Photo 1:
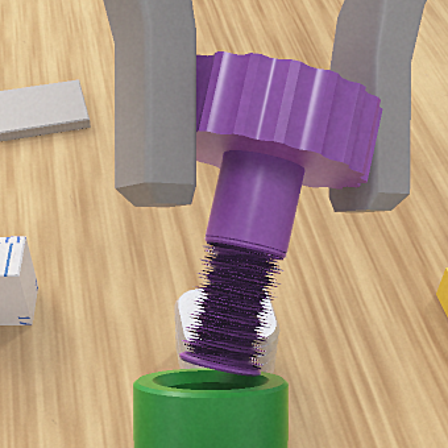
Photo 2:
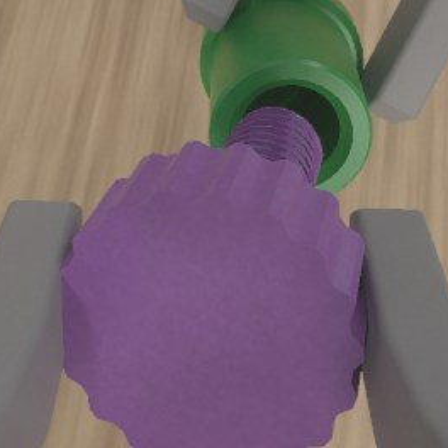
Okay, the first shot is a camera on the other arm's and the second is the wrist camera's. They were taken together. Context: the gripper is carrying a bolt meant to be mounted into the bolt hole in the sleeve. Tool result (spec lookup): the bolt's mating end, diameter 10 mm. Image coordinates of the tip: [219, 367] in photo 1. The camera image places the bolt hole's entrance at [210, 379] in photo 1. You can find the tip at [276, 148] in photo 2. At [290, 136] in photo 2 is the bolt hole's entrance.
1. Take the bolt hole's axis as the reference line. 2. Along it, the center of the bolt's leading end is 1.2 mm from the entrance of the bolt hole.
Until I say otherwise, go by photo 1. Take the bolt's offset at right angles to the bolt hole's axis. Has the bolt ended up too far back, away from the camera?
Yes

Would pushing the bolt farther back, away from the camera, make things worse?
Yes

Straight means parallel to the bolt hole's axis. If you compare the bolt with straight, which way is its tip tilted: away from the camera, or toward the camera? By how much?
Toward the camera, 3.8 degrees

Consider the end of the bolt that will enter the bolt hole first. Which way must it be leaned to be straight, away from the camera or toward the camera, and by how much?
Away from the camera, 3.8°

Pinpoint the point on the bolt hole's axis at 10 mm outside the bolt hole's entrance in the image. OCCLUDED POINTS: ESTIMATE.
[210, 291]

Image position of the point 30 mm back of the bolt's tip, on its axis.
[274, 114]

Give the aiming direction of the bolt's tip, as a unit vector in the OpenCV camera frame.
[-0.21, 0.98, -0.03]

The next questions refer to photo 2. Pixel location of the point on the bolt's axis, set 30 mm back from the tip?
[209, 316]

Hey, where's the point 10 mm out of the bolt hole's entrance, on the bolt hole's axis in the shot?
[297, 185]

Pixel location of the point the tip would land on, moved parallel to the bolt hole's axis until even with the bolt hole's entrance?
[276, 143]

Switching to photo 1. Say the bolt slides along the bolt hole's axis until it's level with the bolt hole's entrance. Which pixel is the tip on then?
[219, 377]
